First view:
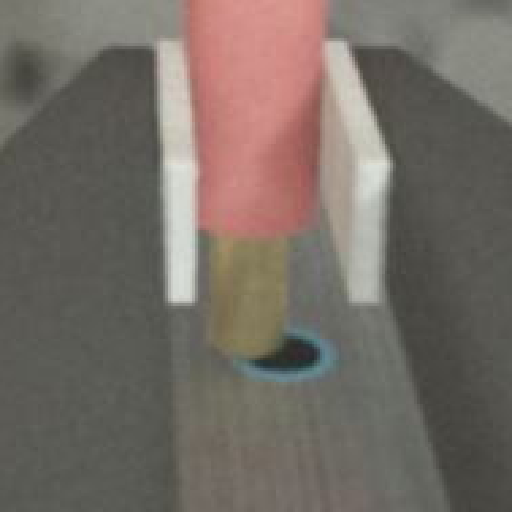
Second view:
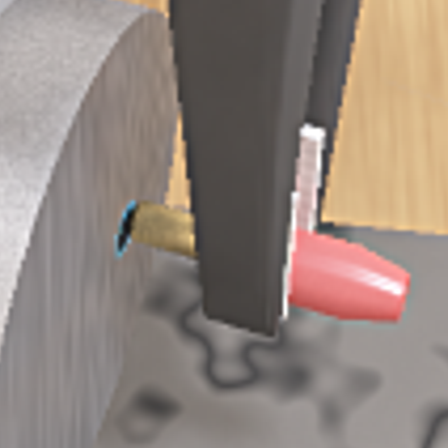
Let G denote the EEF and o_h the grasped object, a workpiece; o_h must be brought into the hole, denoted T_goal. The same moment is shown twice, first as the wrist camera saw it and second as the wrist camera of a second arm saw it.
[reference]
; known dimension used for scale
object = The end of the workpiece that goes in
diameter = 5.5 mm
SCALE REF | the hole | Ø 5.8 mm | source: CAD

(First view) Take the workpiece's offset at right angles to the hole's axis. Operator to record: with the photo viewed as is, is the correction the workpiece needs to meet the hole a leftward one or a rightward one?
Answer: Rightward
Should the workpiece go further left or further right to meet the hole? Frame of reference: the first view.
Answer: right
